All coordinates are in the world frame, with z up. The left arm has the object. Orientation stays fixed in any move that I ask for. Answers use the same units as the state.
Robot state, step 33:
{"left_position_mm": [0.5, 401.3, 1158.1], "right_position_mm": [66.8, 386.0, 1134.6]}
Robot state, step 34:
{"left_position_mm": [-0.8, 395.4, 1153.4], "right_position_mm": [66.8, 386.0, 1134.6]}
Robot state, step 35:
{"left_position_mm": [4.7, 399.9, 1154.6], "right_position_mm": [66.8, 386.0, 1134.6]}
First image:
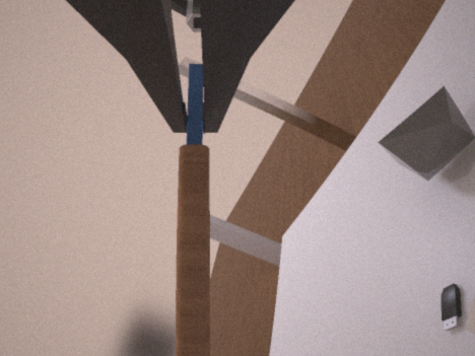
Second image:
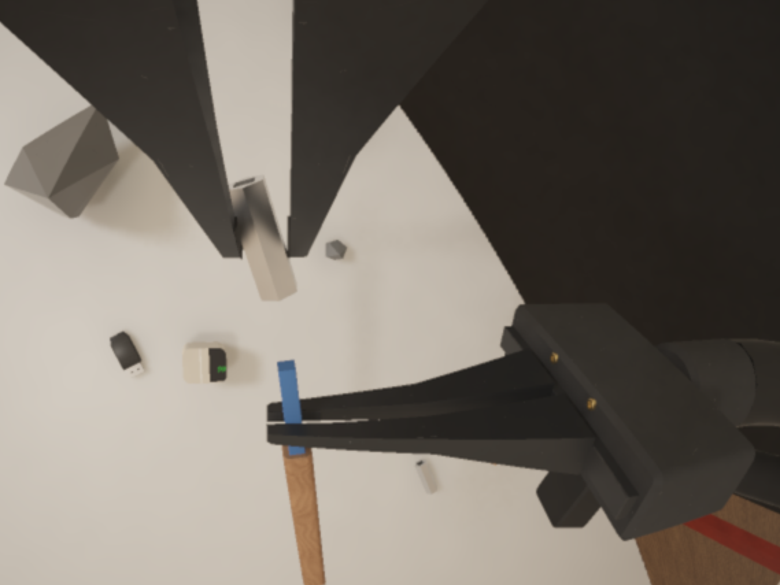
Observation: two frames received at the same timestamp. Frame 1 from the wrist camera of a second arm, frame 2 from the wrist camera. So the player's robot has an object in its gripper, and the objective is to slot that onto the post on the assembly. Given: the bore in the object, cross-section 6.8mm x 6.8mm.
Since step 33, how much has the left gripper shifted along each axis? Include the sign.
[4.2, -1.4, -3.5]
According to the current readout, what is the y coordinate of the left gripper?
399.9 mm
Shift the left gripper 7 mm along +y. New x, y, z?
[4.7, 406.9, 1154.6]
